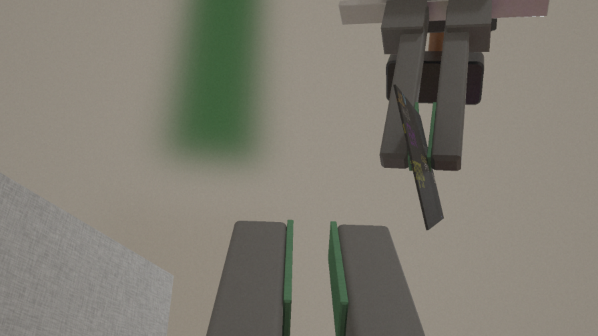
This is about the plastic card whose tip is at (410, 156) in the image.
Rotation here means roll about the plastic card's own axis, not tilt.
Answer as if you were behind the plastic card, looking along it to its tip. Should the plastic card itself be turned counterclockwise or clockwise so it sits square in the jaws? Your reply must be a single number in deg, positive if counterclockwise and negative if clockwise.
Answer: +15
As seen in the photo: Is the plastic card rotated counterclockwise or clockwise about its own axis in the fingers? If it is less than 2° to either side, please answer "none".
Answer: counterclockwise
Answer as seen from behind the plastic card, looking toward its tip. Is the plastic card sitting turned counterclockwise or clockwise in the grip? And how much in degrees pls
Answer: 15° clockwise
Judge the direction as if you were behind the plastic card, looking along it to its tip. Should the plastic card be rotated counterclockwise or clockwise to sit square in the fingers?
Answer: counterclockwise
